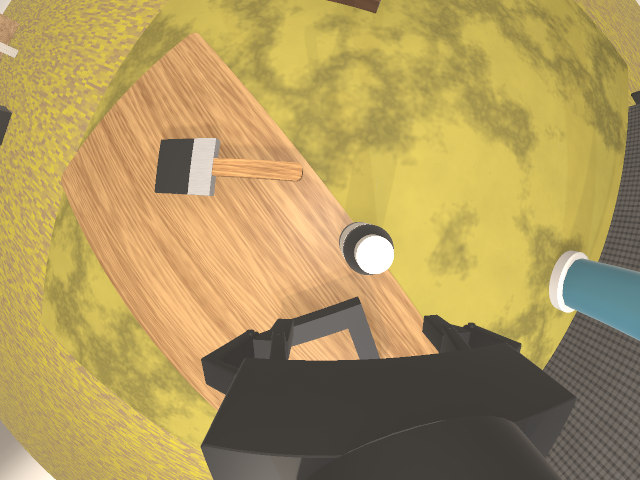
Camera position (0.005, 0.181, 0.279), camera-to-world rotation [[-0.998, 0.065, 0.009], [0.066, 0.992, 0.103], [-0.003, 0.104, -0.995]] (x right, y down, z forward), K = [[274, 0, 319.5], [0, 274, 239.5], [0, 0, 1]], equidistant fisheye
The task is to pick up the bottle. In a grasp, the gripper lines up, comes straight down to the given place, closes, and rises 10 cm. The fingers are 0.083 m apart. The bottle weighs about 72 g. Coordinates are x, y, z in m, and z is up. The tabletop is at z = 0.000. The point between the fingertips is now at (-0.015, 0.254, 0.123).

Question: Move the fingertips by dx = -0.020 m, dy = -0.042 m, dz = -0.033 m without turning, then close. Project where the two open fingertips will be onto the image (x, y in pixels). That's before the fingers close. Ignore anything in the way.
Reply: (321, 251) and (433, 250)

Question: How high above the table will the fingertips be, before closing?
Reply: 0.090 m

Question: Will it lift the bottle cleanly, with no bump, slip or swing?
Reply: No
